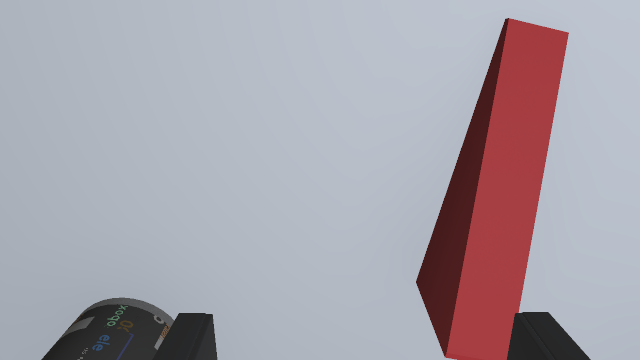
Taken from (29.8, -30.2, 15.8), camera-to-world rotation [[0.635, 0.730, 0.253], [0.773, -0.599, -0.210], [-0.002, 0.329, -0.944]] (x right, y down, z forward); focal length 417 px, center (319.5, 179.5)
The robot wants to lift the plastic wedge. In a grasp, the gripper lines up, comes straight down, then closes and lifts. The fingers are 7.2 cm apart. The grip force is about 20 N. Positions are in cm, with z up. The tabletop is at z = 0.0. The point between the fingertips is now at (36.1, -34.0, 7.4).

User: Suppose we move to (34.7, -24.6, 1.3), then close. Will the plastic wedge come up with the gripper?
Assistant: No

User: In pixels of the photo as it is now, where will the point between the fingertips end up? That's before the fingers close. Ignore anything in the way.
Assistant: (544, 42)

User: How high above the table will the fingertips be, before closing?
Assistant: 1.3 cm

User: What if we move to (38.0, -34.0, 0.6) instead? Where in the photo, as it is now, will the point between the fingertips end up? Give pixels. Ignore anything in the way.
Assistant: (373, 258)

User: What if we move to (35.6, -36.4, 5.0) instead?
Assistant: (284, 321)

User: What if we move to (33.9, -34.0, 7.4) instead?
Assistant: (304, 287)

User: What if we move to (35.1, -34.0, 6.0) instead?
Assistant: (334, 288)
